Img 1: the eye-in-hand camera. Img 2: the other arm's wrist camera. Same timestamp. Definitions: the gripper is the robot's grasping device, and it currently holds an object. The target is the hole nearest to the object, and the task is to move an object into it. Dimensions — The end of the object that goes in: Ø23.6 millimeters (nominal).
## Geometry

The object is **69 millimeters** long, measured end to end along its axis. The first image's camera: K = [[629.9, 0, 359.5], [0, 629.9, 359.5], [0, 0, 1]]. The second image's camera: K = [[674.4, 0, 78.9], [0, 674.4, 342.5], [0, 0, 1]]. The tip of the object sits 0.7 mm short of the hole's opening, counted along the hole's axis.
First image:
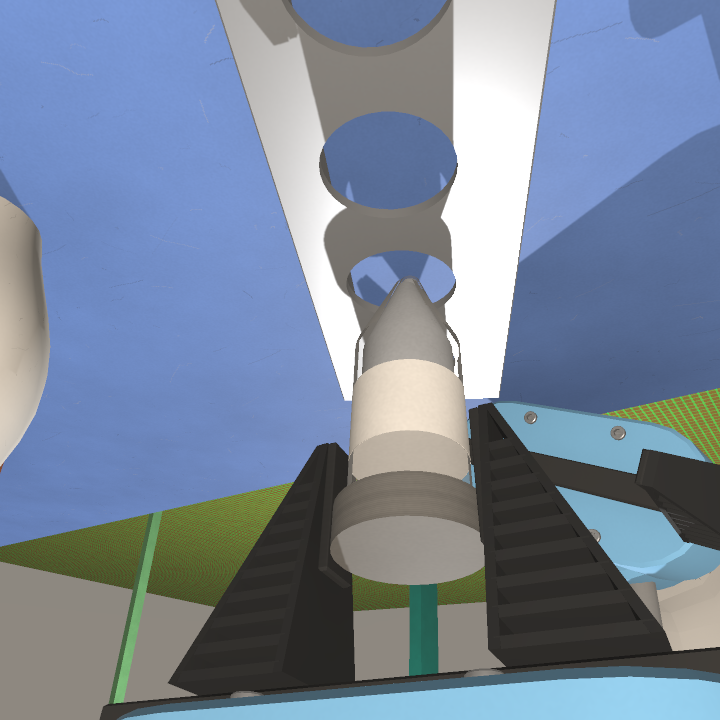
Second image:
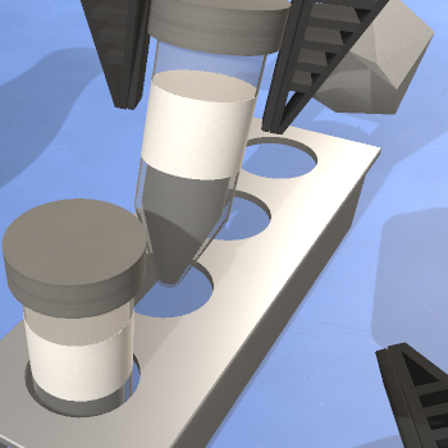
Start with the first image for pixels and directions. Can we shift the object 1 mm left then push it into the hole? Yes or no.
No. Swing the object's tail end 11° away from the camera, pivoting on its leading end. Then make that move, and guide it straight in.
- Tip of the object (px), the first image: [406, 286]
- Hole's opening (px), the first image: [401, 286]
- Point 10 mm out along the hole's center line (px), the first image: [400, 319]
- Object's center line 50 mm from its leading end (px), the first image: [409, 460]
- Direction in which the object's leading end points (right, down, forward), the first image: [0.04, -0.75, 0.66]
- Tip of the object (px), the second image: [167, 281]
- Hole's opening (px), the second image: [161, 283]
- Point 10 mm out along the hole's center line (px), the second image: [163, 253]
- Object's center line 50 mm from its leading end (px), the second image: [203, 89]
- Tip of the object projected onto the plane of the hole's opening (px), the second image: [167, 283]
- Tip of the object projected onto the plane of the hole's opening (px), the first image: [406, 284]
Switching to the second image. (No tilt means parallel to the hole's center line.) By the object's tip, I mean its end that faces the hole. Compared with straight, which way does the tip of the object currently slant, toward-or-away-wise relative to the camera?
Toward the camera
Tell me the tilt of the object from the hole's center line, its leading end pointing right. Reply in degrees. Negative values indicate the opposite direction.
-6
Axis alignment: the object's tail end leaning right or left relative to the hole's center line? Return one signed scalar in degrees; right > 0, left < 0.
6
